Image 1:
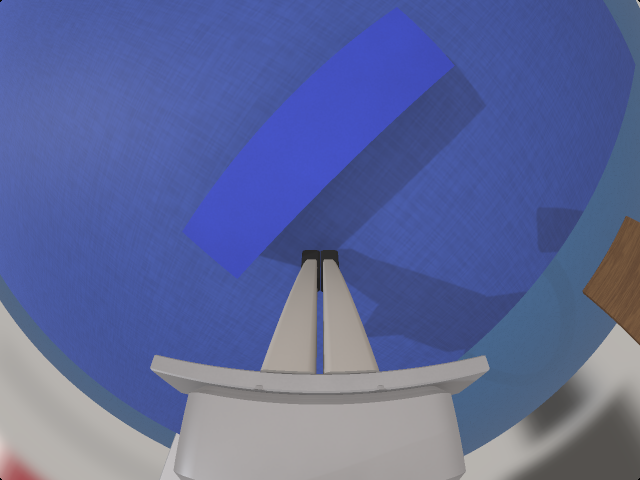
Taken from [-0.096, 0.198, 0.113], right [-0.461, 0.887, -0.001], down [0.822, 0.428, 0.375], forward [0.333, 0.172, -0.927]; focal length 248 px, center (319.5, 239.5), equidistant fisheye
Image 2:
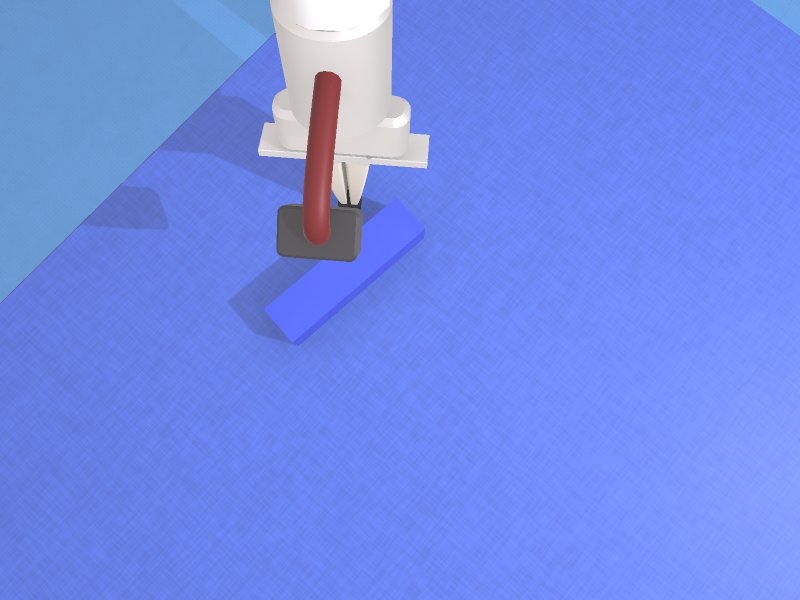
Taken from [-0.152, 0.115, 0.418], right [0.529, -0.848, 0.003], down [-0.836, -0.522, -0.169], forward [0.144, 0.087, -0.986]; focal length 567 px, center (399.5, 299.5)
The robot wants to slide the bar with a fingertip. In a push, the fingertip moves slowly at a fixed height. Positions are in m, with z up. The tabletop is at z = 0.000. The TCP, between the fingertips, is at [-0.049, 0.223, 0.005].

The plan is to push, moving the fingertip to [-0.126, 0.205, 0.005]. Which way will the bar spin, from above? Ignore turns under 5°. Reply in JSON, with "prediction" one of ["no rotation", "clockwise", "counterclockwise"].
{"prediction": "counterclockwise"}

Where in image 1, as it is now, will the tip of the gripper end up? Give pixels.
[366, 92]

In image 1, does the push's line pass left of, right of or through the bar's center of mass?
Right of it
